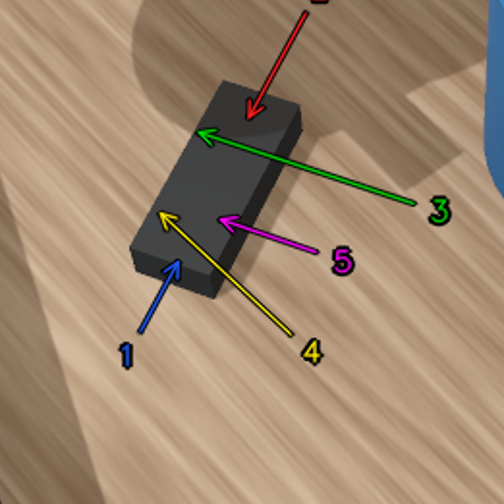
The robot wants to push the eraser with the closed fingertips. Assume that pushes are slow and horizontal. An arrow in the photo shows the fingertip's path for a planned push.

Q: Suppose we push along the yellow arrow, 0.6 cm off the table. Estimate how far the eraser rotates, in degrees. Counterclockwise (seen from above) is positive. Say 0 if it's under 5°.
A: -44
